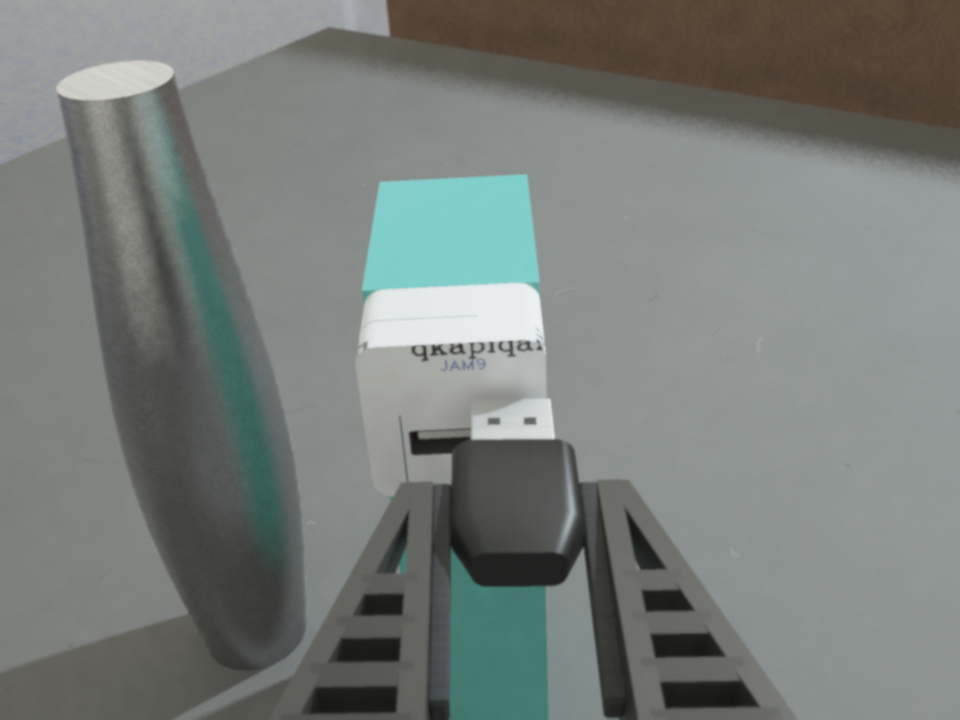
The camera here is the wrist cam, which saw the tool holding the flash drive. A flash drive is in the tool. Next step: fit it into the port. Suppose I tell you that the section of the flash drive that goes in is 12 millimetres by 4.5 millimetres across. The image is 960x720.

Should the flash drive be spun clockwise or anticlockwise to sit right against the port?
anticlockwise
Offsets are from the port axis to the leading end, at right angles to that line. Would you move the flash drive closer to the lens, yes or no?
No
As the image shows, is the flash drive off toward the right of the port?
Yes
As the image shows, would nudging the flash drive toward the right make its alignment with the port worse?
Yes
